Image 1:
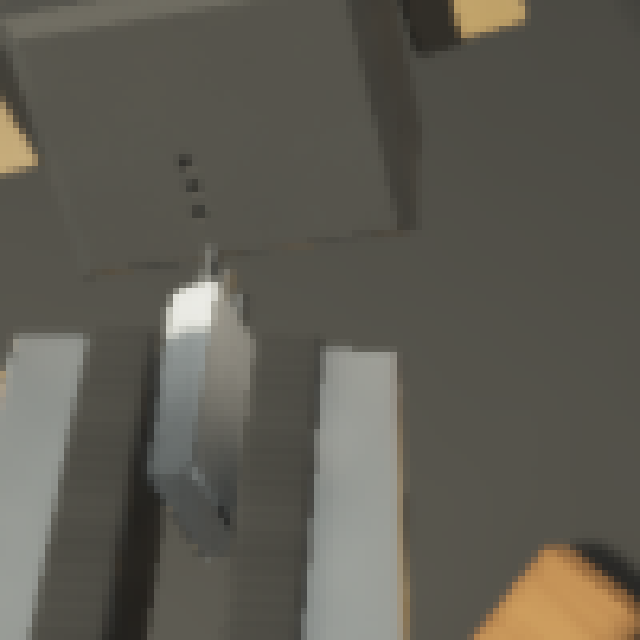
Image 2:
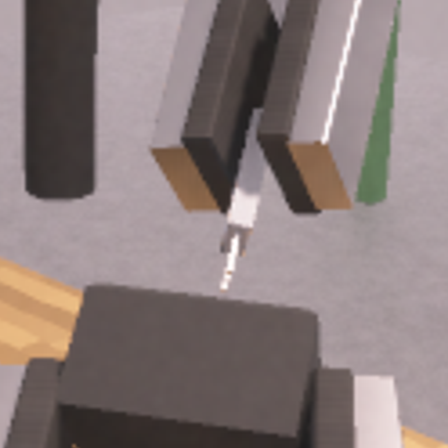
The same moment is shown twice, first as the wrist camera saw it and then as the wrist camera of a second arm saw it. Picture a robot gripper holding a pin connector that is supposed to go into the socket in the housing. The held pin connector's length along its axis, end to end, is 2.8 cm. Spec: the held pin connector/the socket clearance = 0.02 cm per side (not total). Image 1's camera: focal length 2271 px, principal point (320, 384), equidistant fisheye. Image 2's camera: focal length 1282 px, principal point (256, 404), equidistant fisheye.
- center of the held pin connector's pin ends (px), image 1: (227, 273)
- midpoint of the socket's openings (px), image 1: (193, 188)
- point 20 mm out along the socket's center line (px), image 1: (169, 339)
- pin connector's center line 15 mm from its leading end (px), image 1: (211, 396)
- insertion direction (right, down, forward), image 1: [0.05, -0.64, 0.77]
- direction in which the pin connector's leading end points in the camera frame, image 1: [0.05, -0.64, 0.77]
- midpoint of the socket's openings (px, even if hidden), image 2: (236, 359)
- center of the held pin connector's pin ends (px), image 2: (226, 281)
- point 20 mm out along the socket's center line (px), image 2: (262, 235)
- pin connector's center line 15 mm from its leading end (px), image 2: (246, 193)
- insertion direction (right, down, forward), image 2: [-0.18, 0.90, -0.41]
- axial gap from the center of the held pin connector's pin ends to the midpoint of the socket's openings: 12 mm
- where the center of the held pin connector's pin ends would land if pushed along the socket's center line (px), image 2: (209, 356)
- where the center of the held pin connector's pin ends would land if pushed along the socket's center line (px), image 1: (238, 185)
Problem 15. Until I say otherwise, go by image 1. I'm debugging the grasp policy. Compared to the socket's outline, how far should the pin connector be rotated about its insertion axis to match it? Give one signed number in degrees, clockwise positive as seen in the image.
13°
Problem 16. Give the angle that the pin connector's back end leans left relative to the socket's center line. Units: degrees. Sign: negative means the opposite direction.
0
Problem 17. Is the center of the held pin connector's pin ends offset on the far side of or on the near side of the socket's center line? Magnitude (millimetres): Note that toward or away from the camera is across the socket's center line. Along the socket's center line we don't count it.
1 mm to the near side
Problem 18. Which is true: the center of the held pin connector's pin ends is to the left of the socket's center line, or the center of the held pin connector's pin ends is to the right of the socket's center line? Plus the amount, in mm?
4 mm right
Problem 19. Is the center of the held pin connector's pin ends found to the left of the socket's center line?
no
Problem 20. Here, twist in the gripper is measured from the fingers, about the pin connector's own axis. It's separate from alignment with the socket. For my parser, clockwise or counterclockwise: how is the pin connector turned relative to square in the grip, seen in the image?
counterclockwise
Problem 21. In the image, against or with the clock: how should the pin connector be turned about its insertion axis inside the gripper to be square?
with the clock
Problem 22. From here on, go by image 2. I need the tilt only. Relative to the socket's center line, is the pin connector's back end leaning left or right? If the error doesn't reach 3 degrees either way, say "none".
none
